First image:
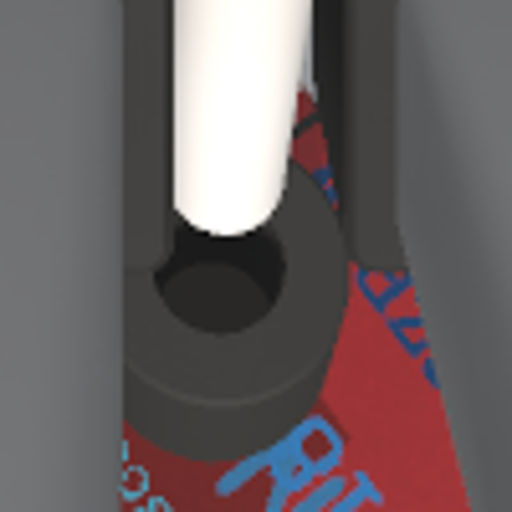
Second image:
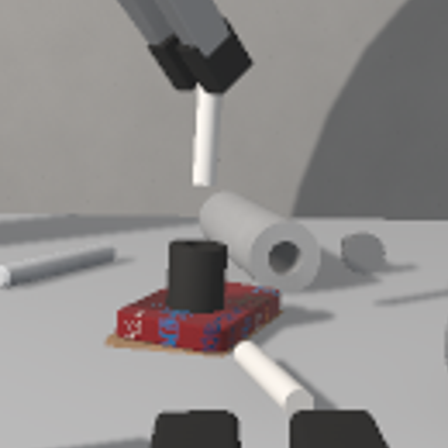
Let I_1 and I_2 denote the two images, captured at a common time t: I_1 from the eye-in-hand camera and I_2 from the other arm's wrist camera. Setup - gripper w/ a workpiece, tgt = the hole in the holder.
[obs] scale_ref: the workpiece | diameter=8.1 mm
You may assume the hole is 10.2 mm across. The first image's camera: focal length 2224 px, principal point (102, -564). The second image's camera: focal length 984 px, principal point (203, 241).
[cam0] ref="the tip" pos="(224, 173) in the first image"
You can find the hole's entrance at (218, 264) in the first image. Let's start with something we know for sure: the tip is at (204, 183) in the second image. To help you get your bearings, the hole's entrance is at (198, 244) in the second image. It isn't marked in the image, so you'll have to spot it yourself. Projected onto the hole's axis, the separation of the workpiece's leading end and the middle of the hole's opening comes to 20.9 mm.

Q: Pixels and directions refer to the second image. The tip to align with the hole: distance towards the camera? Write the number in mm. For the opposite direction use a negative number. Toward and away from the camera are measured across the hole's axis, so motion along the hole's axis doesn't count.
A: 0
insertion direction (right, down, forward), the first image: [0.02, 0.57, 0.82]
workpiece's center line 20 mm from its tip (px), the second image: (208, 125)
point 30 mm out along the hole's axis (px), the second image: (204, 157)
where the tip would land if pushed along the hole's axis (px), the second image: (200, 244)
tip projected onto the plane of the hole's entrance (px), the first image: (217, 254)

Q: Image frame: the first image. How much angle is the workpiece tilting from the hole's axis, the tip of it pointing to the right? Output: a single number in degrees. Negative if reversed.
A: 0
